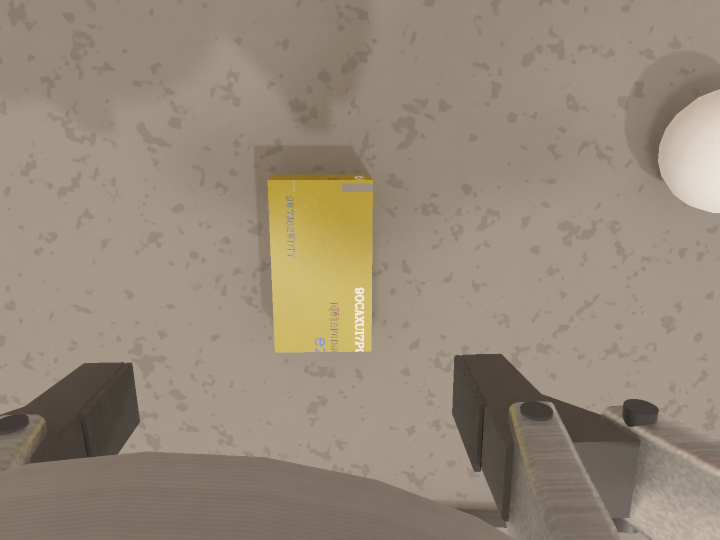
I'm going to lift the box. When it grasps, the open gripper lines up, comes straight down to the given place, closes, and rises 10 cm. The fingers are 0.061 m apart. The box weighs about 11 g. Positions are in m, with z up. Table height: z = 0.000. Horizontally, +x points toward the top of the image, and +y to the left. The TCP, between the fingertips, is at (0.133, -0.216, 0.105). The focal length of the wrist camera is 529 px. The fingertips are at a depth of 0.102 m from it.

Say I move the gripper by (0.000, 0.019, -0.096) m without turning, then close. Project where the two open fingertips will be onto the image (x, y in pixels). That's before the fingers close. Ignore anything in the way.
(182, 265) and (349, 262)

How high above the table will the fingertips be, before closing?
0.009 m

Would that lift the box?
No.
